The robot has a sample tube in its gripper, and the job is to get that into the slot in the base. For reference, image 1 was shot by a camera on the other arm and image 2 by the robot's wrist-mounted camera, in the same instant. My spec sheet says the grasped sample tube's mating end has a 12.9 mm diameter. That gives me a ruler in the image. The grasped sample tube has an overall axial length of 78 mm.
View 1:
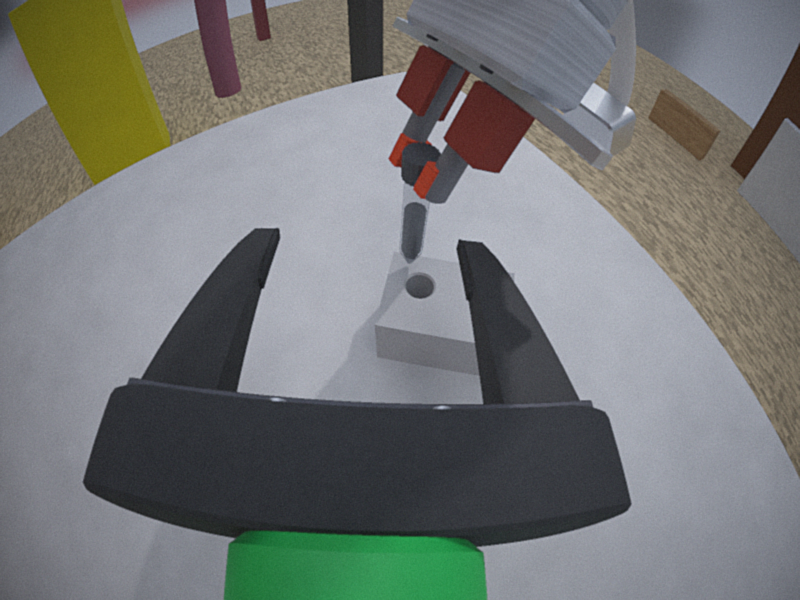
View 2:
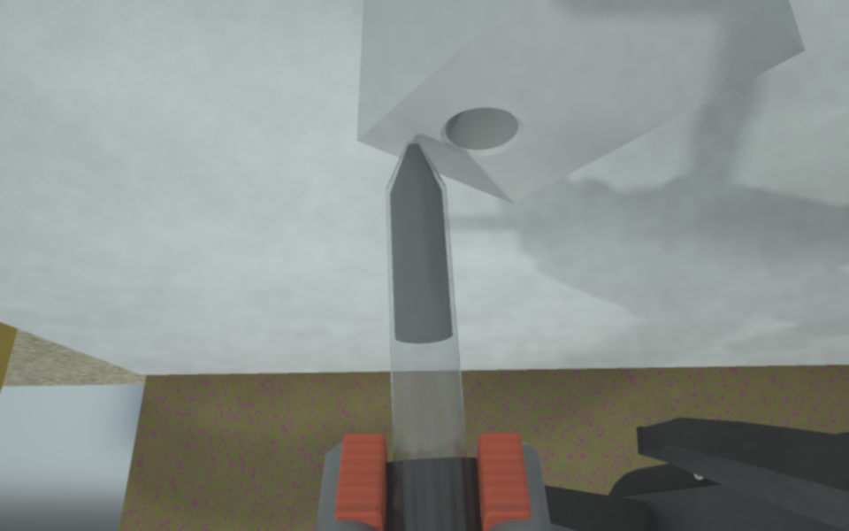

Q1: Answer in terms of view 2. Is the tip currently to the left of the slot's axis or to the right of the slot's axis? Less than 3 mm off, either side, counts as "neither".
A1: Left
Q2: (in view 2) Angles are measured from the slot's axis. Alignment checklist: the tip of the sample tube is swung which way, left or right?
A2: left
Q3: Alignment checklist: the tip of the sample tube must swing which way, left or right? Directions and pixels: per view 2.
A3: right
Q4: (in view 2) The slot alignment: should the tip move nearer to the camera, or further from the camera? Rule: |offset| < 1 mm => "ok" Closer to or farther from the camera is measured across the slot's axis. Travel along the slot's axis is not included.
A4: Further
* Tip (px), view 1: [409, 261]
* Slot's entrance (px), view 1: [419, 285]
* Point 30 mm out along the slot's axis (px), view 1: [423, 251]
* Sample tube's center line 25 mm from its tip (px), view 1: [412, 233]
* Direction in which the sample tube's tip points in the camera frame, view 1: [-0.04, 0.49, 0.87]
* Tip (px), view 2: [413, 143]
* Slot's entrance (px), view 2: [481, 133]
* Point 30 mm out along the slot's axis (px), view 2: [488, 258]
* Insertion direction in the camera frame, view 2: [0.00, -0.93, 0.37]
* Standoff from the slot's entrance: 3 mm
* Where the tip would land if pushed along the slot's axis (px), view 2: [413, 130]
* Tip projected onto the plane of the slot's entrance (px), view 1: [409, 265]
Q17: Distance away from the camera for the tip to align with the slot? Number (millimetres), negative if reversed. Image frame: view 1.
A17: -13
